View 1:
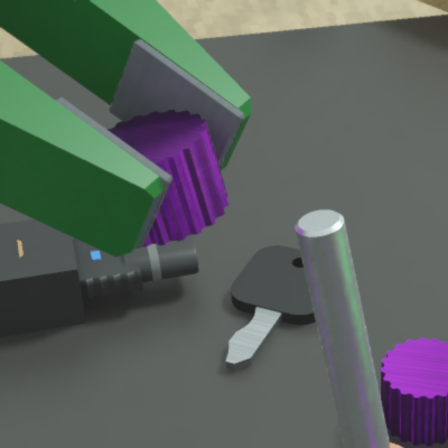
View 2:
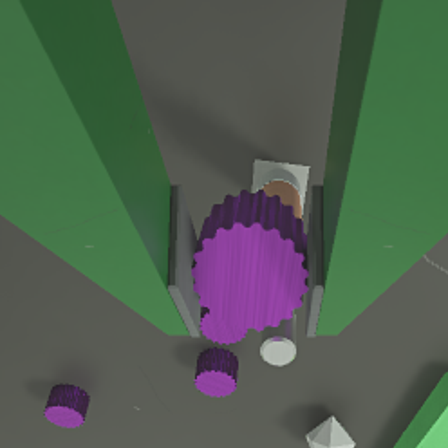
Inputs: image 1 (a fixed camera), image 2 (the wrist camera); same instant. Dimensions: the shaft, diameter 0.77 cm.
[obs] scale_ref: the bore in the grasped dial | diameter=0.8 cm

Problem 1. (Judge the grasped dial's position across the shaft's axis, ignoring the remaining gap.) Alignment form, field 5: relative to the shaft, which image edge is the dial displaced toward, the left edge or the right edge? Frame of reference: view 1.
Left edge
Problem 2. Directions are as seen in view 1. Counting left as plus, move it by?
-22.1 mm
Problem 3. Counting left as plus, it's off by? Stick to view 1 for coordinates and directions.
22.1 mm
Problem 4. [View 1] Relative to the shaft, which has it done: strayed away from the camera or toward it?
away
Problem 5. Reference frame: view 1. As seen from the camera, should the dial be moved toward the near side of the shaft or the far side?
near
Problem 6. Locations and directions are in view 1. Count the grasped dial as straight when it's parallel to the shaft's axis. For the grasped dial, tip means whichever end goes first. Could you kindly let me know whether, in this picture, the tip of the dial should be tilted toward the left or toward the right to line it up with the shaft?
The tip should be tilted toward the left.
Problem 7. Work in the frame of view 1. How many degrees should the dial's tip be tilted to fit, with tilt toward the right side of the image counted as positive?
-2.2°
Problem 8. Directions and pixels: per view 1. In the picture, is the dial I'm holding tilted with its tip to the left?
No
